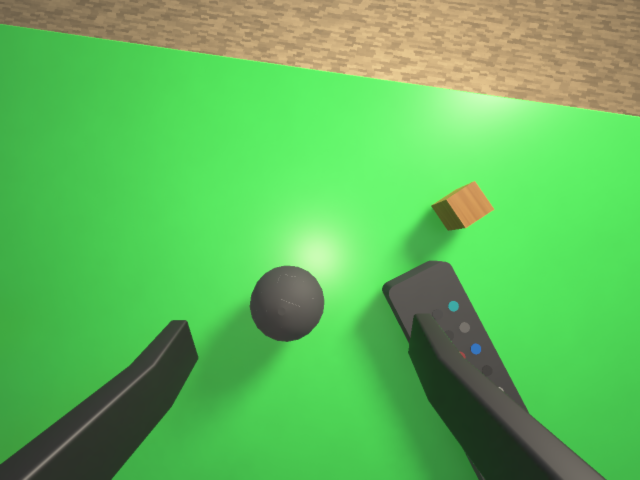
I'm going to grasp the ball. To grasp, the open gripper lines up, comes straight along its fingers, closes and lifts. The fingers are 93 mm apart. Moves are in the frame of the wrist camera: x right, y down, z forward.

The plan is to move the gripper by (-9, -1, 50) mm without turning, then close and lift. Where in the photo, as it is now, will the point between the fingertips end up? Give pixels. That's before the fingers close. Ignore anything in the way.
(293, 304)

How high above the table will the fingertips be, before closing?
31 mm

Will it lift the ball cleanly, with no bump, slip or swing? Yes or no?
Yes

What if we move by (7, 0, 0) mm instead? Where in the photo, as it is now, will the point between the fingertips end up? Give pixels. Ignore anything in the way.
(317, 337)

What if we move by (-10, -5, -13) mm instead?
(272, 338)

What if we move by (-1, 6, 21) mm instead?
(303, 332)

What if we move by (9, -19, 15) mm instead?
(322, 286)

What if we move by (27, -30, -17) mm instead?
(373, 273)

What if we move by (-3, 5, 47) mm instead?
(302, 315)

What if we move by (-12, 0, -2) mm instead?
(272, 339)
